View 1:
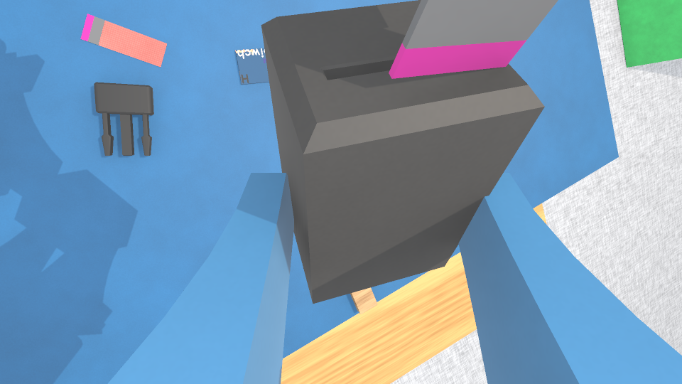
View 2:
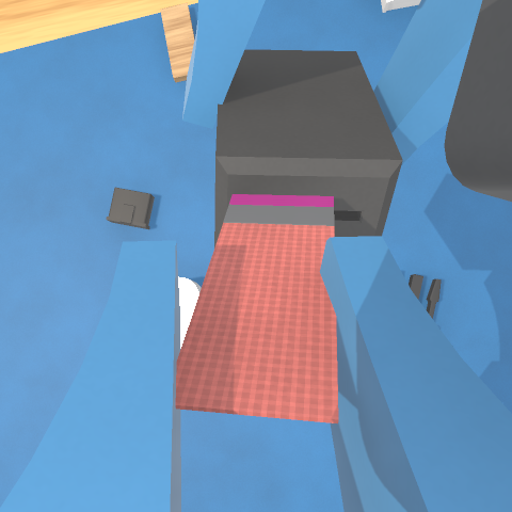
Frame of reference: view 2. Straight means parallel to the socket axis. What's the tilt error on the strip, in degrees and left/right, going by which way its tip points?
6° right
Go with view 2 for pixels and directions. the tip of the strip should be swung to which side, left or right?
left
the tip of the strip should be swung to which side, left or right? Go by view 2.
left
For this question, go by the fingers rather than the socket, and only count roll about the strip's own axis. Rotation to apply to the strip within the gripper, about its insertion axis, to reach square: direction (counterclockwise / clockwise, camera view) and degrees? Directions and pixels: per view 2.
clockwise, 3°
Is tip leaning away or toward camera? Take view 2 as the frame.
away
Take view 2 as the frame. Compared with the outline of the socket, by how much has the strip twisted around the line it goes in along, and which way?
Anticlockwise, 4°.
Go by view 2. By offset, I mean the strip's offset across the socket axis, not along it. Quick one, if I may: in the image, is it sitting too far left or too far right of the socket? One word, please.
left
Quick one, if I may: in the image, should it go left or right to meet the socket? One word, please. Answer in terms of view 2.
right
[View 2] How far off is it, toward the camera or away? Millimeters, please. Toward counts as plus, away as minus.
+5.7 mm
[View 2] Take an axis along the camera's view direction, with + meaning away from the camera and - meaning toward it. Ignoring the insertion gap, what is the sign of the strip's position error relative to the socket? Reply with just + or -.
-
